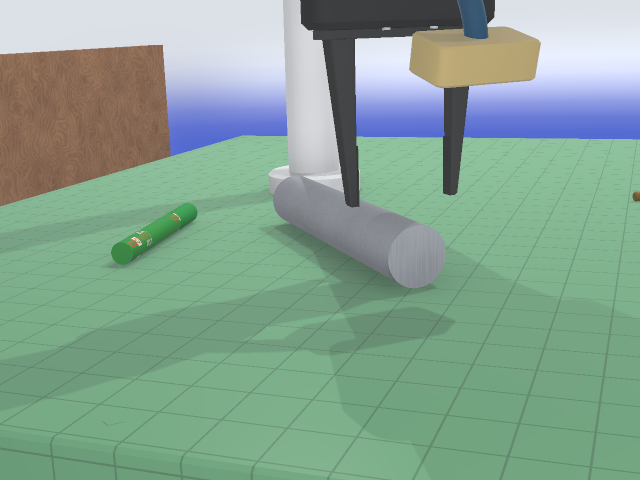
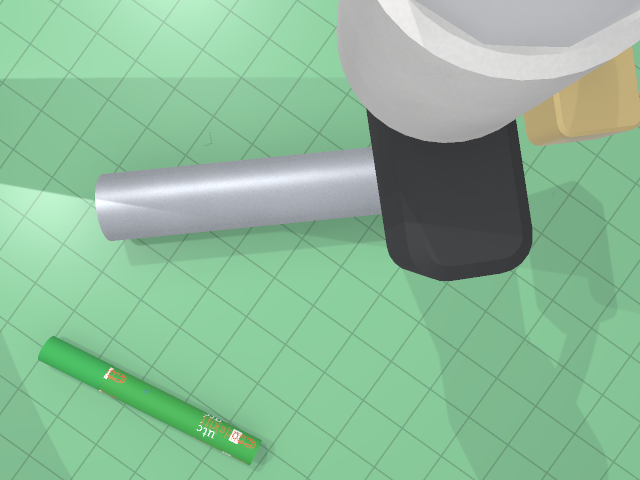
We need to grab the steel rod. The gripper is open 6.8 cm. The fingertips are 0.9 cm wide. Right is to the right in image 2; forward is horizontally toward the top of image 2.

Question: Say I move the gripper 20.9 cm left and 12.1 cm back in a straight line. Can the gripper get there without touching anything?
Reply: Yes.
